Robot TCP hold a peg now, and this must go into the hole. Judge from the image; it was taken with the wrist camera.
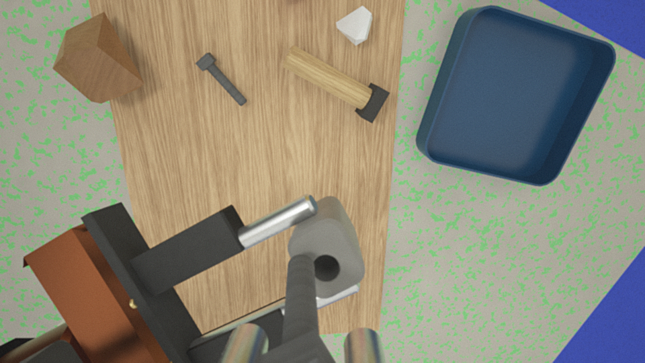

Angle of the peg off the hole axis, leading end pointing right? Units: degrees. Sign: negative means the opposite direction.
-6

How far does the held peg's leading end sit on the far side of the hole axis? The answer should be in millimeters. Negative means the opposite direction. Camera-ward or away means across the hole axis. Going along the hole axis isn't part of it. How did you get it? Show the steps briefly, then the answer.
Leading end at (300, 264), hole at (325, 268)
Gap along the axis ≈ 3.1 mm
Pushed straight in, it lands at (301, 262)
Its miss has a component of 2.8 px towards the camera
Scale that way ≈ 2.57 px/mm
Offset = 2.8 / 2.57 = 1.1 mm
Answer: -1.1

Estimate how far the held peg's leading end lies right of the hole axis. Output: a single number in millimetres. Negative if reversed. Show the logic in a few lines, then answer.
Leading end at (300, 264), hole at (325, 268)
Gap along the axis ≈ 3.1 mm
Pushed straight in, it lands at (301, 262)
Its miss has a component of 25.0 px left
Scale that way ≈ 2.66 px/mm
Offset = 25.0 / 2.66 = 9.4 mm
Answer: -9.4

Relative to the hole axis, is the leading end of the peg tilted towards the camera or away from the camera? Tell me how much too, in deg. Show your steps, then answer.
If it were straight, the peg would be seen about 20° from end-on
It's seen about 28° from end-on
Its back end leans 28 - 20 = 8° away from the camera, so its leading end points towards the camera
Answer: towards, 8°

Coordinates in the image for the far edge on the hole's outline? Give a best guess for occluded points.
(323, 281)

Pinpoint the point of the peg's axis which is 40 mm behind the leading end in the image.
(301, 339)

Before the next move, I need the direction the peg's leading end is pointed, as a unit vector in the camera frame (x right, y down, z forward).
[-0.06, -0.26, 0.96]
